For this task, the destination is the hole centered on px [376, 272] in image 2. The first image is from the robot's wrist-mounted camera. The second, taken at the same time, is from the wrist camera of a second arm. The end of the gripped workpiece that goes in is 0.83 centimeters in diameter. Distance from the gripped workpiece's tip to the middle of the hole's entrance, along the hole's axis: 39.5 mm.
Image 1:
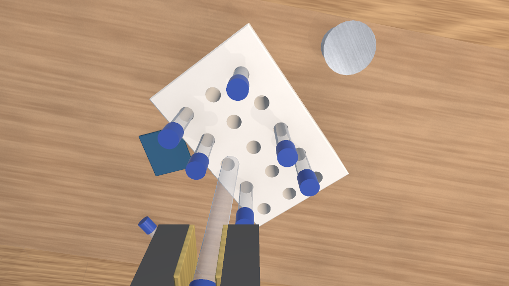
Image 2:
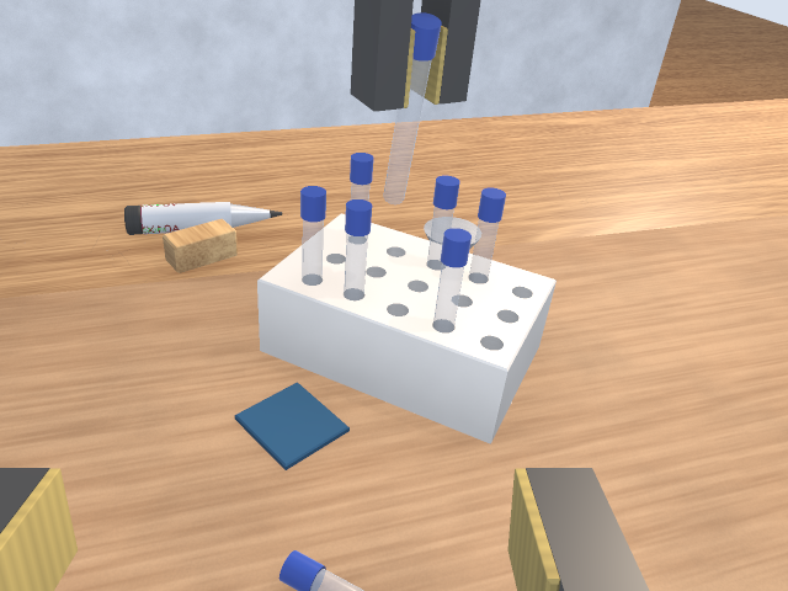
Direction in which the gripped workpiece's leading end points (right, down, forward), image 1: [0.08, -0.59, 0.80]

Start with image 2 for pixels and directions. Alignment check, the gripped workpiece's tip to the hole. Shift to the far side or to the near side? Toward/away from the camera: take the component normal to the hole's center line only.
Far side

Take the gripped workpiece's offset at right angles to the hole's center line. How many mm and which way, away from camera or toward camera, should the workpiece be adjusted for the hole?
6 mm away from the camera.
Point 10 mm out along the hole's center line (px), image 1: [232, 127]
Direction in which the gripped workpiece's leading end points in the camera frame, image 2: [-0.13, 0.64, 0.76]
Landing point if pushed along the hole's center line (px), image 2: [386, 281]
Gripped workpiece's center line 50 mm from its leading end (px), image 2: [413, 88]
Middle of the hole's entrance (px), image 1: [234, 121]

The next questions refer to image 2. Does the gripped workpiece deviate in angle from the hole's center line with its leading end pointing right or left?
Left

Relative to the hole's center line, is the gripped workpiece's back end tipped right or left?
Right
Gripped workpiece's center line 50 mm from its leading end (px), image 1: [212, 251]
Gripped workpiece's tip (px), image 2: [393, 198]
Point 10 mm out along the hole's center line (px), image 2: [377, 252]
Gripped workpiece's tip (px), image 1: [231, 161]

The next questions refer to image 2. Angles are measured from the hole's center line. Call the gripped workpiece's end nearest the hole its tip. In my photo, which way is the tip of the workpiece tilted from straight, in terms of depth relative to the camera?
Away from the camera
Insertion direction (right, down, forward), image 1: [0.00, -0.37, 0.93]
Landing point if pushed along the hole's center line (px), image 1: [235, 134]

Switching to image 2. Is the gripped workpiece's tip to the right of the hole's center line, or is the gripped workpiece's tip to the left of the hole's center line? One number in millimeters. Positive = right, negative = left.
+5

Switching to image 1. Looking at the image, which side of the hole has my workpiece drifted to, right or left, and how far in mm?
Right, 2 mm

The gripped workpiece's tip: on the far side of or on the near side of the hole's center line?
Far side

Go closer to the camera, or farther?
Closer.
